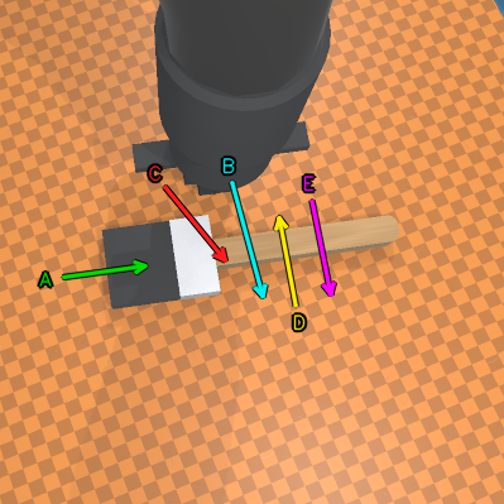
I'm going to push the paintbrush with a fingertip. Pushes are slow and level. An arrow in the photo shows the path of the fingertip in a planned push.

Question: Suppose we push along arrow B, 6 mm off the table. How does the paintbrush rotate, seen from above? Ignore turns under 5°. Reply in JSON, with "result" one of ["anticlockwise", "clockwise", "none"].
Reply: {"result": "clockwise"}
